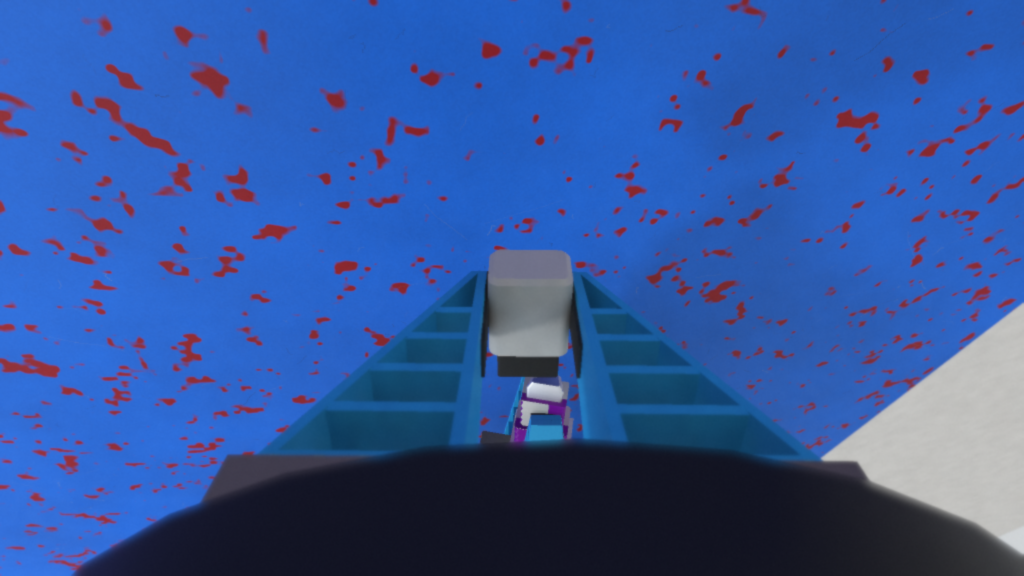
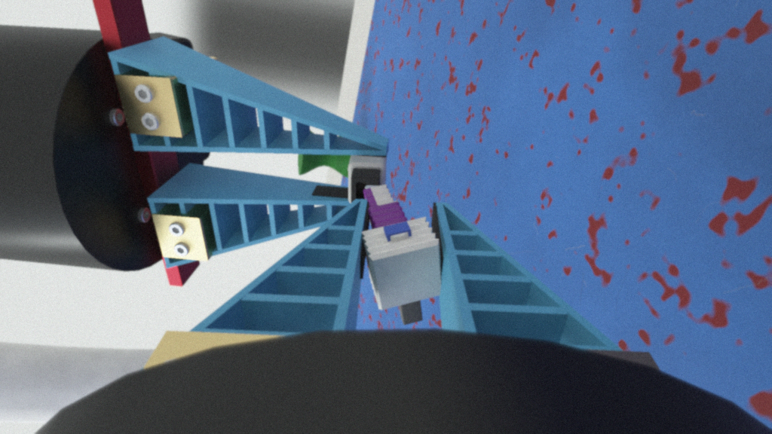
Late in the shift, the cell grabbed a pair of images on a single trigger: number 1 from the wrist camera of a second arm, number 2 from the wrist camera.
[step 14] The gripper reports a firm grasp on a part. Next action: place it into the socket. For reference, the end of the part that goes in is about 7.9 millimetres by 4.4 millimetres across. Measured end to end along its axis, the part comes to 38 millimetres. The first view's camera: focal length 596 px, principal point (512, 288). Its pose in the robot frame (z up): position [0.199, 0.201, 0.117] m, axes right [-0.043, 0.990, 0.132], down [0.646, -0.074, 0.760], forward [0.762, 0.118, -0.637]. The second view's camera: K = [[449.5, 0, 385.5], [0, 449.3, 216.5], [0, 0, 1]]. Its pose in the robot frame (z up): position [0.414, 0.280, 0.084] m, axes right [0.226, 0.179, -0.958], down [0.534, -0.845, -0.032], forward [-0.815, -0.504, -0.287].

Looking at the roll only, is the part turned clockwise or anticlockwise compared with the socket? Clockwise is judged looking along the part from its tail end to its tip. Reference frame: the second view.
anticlockwise
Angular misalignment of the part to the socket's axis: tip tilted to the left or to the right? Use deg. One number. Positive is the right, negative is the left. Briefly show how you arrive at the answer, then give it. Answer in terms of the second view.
Tip at (373, 193)
30 mm back along its center line: (399, 255)
If it were straight, that would be at (366, 256)
The difference has a component of 32.6 px to the right
At about 4.49 px/mm, that's 32.6 / 4.49 = 7.3 mm
Its tail end leans asin(7.3 / 30) = 14° that way, so its tip points to the left
So: -14
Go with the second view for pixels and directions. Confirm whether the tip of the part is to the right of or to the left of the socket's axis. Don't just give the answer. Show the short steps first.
Tip at (373, 193), socket at (365, 195)
Gap along the axis ≈ 6.5 mm
Pushed straight in, it lands at (374, 183)
Its miss has a component of 8.2 px to the right
Scale that way ≈ 3.41 px/mm
Offset = 8.2 / 3.41 = 2.4 mm
So: right
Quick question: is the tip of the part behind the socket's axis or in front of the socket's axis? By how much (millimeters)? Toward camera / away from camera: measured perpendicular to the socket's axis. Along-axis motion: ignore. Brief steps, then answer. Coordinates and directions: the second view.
The second view: tip at (373, 193), socket at (365, 195)
The first view: tip at (546, 378), socket at (527, 364)
Let g be the gap along the axis, d the offset away from the second view's camera, and s the offset to the right in the second view
s ≈ 2.4 mm
In the second view it looks -1.0 mm out along the axis: 0.47 g + 0.88 d - 0.02 s = -1.0
In the first view it looks 2.8 mm out along the axis: 0.74 g + 0.09 d - 0.67 s = 2.8
Solving: g = 6.5 mm, d = -4.6 mm
So: in front, 4.6 mm
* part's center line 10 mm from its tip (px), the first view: (544, 402)
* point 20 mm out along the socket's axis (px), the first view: (525, 431)
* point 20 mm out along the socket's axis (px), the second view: (359, 231)
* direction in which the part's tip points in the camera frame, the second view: [-0.21, -0.51, 0.84]
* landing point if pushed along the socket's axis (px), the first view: (547, 354)
